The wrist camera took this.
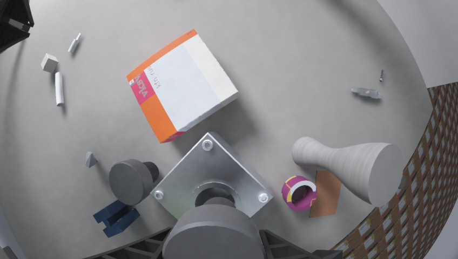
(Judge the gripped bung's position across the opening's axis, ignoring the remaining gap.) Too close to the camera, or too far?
Too close.
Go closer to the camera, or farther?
Farther.
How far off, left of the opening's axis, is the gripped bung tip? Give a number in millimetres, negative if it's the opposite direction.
-3.1
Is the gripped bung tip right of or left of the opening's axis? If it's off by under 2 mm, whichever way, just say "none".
Right
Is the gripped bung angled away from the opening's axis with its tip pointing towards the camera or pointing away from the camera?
Away
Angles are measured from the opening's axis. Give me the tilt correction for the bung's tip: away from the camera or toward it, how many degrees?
Toward the camera, 4°
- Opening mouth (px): [215, 206]
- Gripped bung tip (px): [219, 213]
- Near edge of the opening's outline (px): [218, 187]
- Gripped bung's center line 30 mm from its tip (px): [215, 242]
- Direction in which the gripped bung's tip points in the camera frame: [-0.01, 0.07, 1.00]
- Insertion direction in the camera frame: [0.01, 0.00, 1.00]
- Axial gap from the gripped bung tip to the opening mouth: 11.9 mm
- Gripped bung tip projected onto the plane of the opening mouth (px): [220, 204]
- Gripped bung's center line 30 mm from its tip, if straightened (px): [214, 246]
